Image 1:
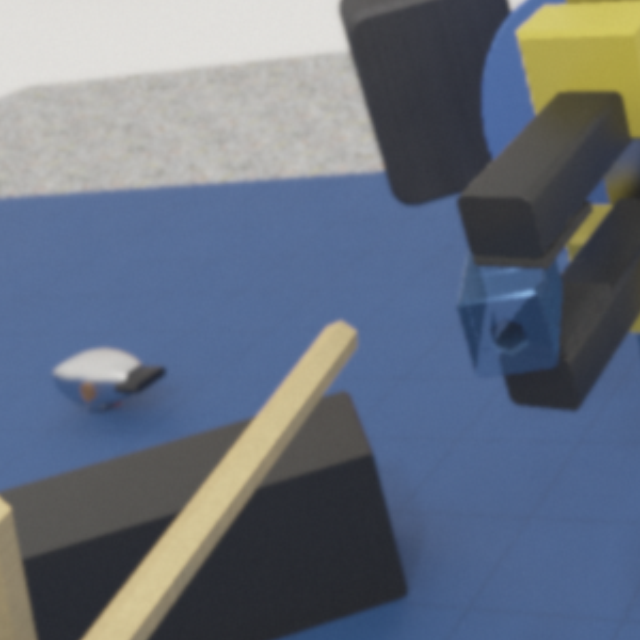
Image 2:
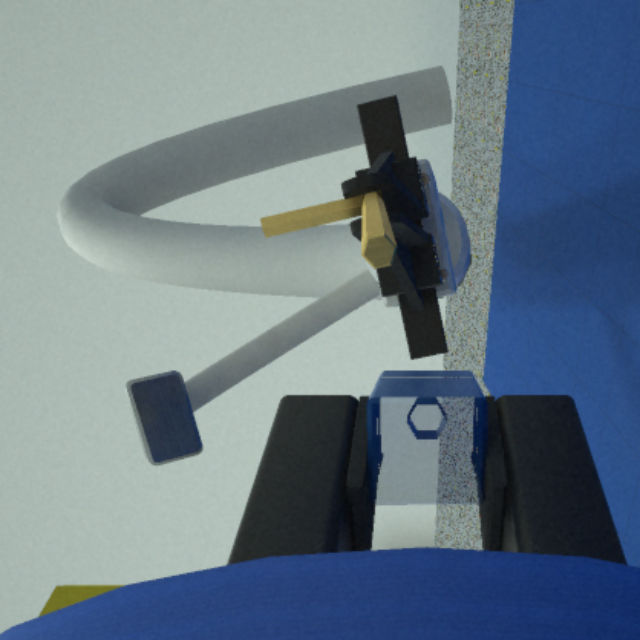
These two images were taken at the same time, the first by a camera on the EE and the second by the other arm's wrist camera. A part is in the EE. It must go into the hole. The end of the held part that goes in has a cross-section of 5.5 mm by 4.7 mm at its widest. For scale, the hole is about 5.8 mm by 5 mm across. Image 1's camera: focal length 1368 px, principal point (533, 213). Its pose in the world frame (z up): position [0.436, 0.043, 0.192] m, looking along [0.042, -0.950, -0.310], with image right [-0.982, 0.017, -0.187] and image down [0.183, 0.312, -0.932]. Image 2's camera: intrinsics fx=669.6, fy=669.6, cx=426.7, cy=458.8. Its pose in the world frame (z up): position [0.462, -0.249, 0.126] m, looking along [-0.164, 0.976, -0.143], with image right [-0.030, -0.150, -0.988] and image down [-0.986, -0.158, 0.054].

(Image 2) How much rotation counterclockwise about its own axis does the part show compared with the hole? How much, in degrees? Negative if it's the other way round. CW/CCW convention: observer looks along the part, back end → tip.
-12.2
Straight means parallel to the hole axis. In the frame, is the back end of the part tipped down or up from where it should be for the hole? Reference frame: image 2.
up
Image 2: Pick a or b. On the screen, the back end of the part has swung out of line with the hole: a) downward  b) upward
b
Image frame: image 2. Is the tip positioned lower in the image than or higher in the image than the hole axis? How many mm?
23.5 mm higher
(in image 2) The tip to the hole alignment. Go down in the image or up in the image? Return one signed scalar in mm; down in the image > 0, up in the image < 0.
+23.5
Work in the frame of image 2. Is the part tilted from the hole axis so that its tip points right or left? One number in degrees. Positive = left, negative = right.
-4.8
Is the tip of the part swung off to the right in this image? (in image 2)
Yes.
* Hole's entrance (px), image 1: (507, 336)
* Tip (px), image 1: (343, 335)
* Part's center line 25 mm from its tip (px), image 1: (274, 427)
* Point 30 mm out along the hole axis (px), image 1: (492, 459)
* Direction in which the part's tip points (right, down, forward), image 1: [0.25, -0.41, 0.88]
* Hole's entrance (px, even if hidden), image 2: (426, 413)
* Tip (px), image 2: (379, 251)
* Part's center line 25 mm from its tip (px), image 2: (376, 230)
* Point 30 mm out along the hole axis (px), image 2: (426, 383)
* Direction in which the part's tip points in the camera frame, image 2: [0.09, 0.43, -0.90]
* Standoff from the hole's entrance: 4.0 mm
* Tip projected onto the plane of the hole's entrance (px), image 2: (377, 250)
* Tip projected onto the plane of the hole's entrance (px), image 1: (347, 321)
